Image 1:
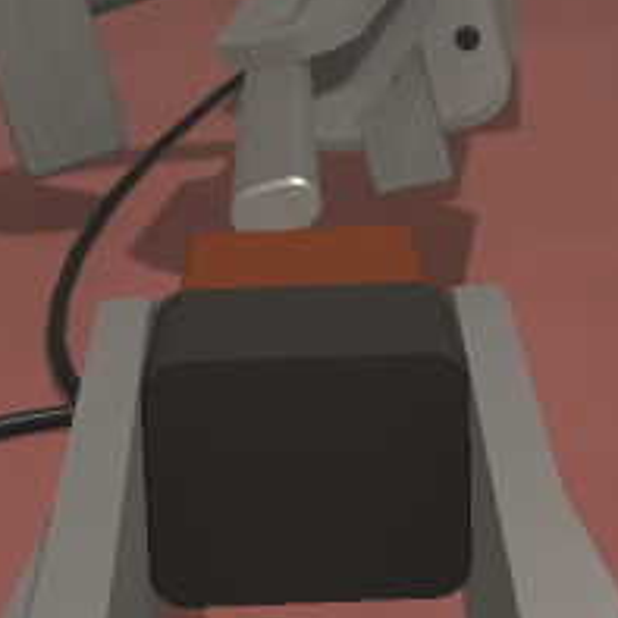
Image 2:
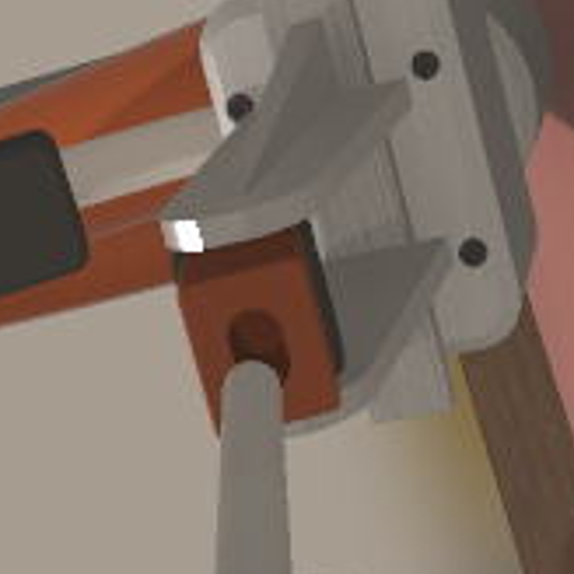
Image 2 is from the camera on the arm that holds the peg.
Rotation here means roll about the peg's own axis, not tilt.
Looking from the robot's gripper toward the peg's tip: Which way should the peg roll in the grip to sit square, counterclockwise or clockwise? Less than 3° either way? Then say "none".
none
